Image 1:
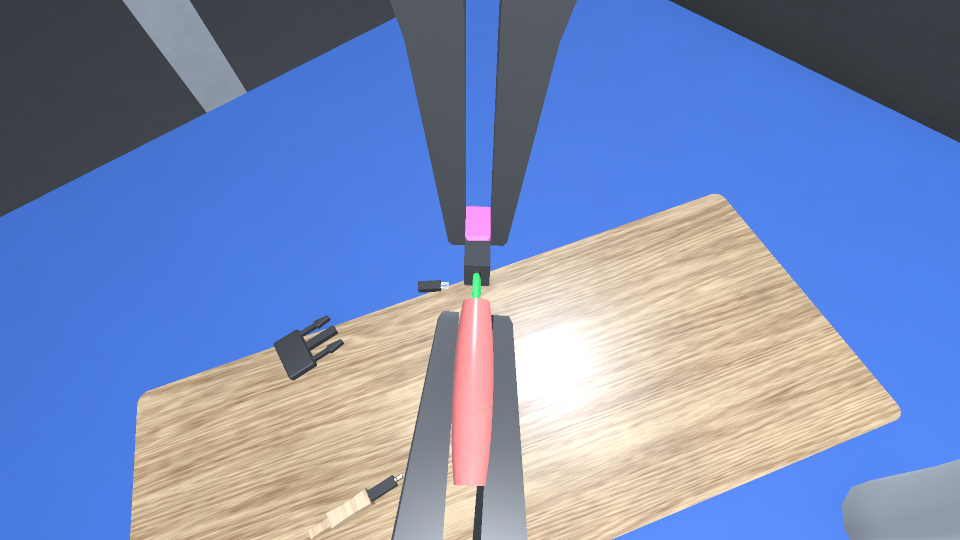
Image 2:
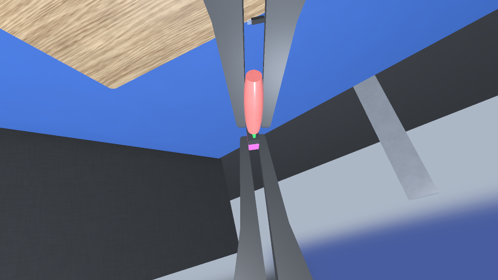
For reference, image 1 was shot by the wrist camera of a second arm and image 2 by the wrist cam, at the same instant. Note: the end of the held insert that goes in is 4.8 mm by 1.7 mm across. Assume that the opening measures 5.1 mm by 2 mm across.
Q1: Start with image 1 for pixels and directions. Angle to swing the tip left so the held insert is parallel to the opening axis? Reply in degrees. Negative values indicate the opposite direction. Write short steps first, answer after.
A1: Tip at x=477, y=276
50 mm back along its center line: x=470, y=465
If it were straight, that would be at x=473, y=461
The difference has a component of 3.2 px left
At about 4.28 px/mm, that's 3.2 / 4.28 = 0.7 mm
Its rear end leans asin(0.7 / 50) = 1° that way, so its tip points right
Final answer: +1
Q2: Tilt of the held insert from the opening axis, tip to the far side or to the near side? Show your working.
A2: If it were straight, the held insert would be seen about 57° from end-on
It's seen about 67° from end-on
Its rear end leans 67 - 57 = 10° to the far side, so its tip points to the near side
Final answer: near side
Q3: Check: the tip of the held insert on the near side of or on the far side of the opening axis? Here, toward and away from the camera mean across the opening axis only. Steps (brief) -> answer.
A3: Image 1: tip at x=477, y=276, opening at x=476, y=276
Image 2: tip at x=253, y=135, opening at x=252, y=132
Let g be the gap along the axis, d the offset away from image 1's camera, and s the offset to the right in image 1
s ≈ 0.1 mm
In image 1 it looks 0.0 mm out along the axis: 0.84 g + 0.55 d = 0.0
In image 2 it looks -2.0 mm out along the axis: 0.36 g + 0.92 d - 0.15 s = -2.0
Solving: g = 1.9 mm, d = -2.9 mm
Final answer: near side
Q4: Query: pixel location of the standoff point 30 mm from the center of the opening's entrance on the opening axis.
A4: x=474, y=373
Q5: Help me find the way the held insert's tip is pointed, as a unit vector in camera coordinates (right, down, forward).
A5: [0.03, -0.91, 0.41]
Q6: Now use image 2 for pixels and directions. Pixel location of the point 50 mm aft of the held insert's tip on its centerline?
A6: x=253, y=82
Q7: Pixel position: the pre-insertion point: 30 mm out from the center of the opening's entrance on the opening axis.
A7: x=253, y=112
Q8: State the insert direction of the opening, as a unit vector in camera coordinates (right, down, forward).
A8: [0.01, 0.33, 0.95]
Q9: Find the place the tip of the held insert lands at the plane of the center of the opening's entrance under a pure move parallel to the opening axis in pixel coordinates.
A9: x=253, y=136
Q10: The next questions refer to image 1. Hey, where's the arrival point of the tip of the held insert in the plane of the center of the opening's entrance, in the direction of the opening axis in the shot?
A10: x=477, y=270
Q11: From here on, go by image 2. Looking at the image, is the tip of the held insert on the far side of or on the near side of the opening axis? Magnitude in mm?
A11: near side, 2.8 mm
